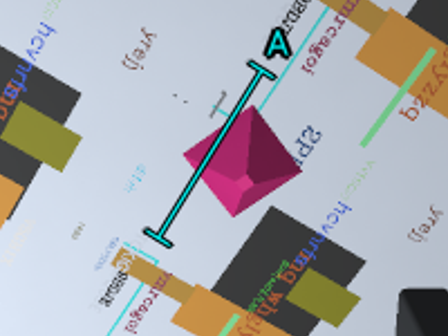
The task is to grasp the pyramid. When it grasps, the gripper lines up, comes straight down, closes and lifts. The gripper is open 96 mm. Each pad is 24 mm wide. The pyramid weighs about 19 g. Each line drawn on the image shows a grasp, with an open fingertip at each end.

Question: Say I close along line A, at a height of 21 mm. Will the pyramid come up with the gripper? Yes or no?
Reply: No
